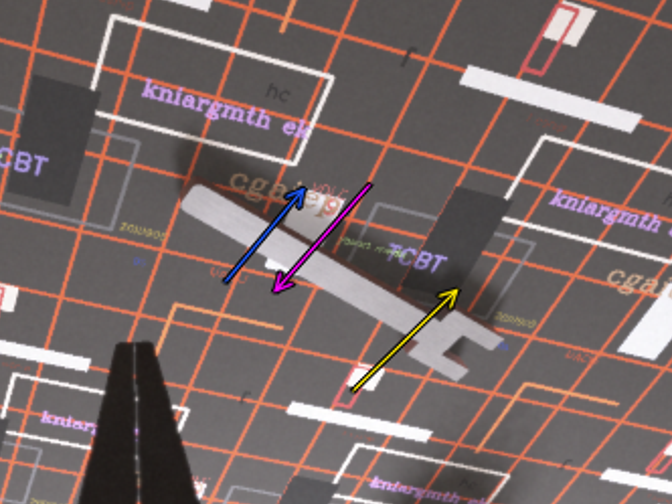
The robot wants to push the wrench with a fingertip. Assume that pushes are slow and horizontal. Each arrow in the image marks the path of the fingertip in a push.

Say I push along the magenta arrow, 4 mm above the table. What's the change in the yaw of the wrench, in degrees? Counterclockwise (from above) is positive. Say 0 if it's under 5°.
21
